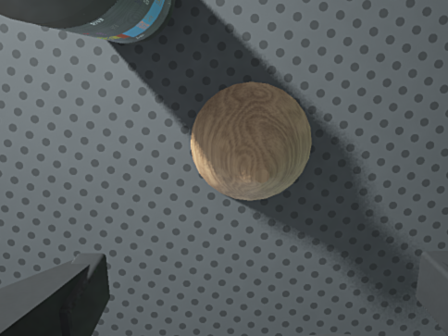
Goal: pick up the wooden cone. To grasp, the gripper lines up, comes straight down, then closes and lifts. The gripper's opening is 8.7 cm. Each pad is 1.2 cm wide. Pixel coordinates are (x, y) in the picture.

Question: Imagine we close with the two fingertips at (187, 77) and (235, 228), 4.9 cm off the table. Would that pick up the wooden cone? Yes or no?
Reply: No
